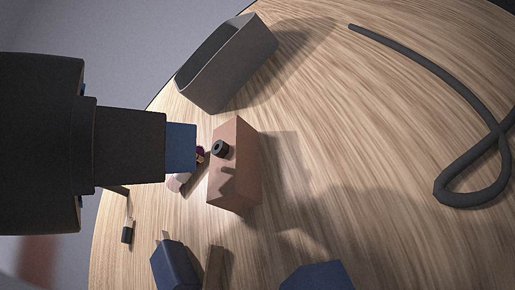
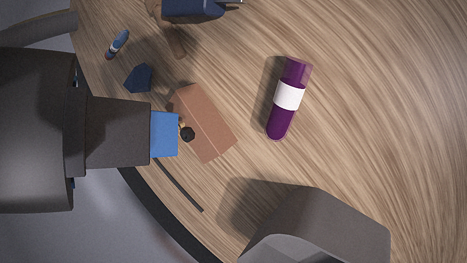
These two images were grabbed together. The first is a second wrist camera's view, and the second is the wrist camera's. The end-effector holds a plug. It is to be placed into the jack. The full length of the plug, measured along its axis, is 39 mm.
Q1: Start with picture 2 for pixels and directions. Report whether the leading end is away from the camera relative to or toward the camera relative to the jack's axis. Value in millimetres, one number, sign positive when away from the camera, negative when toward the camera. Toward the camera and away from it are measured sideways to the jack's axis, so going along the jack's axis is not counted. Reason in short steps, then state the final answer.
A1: Picture 2: leading end at (183, 123), jack at (184, 136)
Picture 1: leading end at (202, 160), jack at (216, 146)
Let g be the gap along the axis, d the offset away from picture 2's camera, and s the offset downward in picture 2
s ≈ -7.4 mm
In picture 2 it looks -3.6 mm out along the axis: 0.84 g + 0.55 d + 0.02 s = -3.6
In picture 1 it looks 3.0 mm out along the axis: 0.85 g - 0.43 d + 0.3 s = 3.0
Solving: g = 1.7 mm, d = -8.8 mm
Answer: -8.8
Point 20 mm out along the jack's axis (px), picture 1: (189, 129)
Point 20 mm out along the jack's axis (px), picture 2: (162, 149)
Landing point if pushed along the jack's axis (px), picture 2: (185, 122)
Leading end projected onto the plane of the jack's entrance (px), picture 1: (204, 161)
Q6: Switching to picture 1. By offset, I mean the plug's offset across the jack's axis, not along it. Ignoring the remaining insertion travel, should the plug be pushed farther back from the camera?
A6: No.
